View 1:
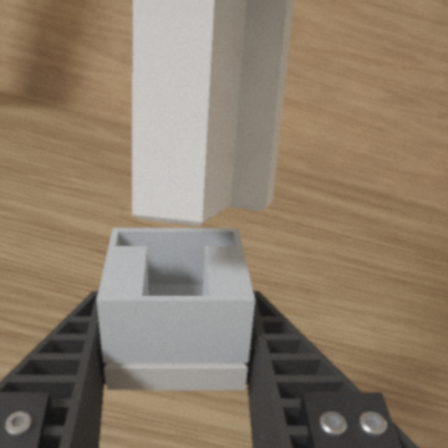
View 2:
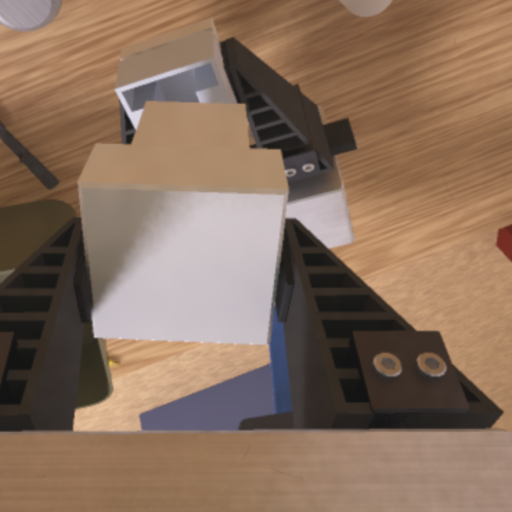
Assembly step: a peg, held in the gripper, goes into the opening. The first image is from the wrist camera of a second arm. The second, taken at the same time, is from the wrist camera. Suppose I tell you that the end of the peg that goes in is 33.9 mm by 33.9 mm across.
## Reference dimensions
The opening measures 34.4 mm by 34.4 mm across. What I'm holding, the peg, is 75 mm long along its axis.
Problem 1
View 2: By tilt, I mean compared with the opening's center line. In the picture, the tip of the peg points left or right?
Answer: right
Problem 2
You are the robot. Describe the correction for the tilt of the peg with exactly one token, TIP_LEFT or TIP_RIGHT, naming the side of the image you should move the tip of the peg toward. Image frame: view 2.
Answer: TIP_LEFT
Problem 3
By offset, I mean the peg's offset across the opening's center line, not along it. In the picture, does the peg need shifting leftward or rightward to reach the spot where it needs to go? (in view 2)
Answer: It needs shifting leftward.
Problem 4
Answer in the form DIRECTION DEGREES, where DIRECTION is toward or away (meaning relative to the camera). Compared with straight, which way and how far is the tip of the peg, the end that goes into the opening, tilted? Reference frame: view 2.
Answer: away 14
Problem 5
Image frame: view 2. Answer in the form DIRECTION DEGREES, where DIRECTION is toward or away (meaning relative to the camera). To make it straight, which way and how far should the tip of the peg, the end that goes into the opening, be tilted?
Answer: toward 14
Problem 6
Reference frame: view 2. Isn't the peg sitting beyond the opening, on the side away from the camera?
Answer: Yes
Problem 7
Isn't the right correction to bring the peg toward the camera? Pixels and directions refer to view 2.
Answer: Yes
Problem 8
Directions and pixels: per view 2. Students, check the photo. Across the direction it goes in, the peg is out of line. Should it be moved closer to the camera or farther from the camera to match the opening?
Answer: Closer
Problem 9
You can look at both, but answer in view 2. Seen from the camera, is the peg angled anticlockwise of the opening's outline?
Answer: No
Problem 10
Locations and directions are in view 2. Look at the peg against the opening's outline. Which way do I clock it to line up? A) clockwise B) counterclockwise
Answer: B
